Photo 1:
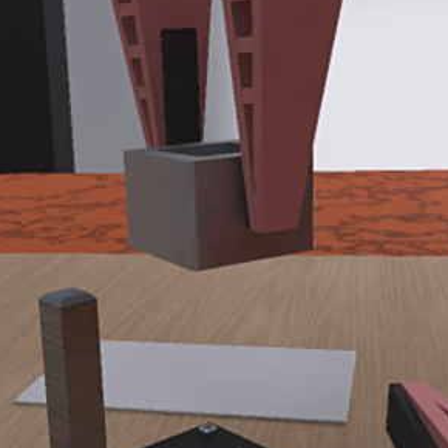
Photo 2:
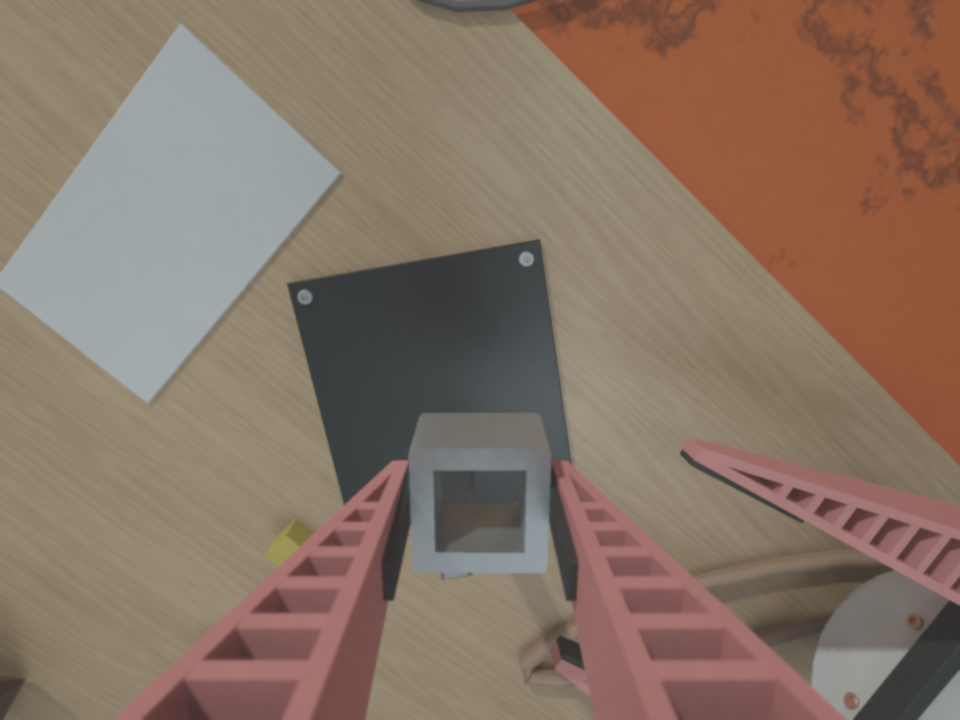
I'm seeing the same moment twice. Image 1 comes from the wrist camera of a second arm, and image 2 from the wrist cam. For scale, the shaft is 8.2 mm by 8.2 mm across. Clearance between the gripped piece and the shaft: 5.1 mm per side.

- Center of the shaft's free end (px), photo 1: (67, 292)
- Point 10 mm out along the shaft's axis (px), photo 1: (63, 242)
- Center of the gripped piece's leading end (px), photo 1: (219, 248)
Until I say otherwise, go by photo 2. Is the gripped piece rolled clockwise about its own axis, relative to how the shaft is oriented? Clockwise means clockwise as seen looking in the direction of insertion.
Yes
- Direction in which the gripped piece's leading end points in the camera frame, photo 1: [0.05, 0.98, 0.20]
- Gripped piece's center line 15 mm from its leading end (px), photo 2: (479, 500)
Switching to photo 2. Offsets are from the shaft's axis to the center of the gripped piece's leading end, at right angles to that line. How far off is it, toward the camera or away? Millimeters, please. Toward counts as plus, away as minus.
+30.6 mm
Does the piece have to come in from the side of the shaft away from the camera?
No
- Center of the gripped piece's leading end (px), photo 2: (480, 468)
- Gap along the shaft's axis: 5.5 mm
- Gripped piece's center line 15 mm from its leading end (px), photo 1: (216, 174)
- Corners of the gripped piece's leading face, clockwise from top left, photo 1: (126, 246), (239, 228), (317, 250), (193, 272)
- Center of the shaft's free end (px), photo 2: (454, 567)
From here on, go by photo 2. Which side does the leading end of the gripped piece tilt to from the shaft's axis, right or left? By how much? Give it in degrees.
Right, 0.1°
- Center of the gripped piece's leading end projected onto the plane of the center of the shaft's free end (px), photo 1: (219, 274)
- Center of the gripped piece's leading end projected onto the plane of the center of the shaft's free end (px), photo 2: (480, 458)
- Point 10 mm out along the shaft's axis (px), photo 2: (452, 592)
